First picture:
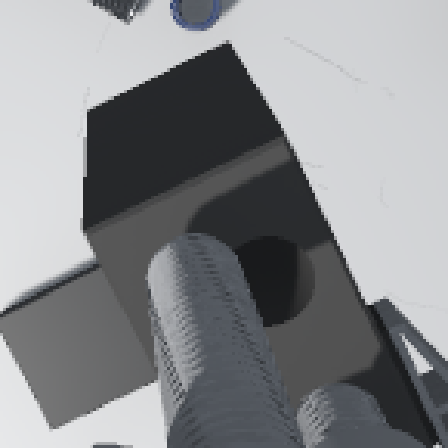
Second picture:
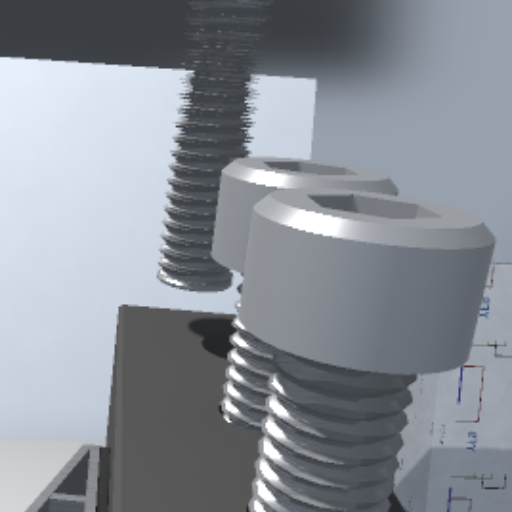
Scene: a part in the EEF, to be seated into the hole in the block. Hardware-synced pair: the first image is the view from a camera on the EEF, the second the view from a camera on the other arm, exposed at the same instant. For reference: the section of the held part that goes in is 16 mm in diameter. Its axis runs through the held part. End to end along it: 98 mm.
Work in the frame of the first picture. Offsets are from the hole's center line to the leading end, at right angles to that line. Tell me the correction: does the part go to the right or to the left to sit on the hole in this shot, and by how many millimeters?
To the right, 12 millimeters
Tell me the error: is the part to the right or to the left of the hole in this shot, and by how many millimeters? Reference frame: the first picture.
To the left, 12 millimeters
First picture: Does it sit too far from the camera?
No.
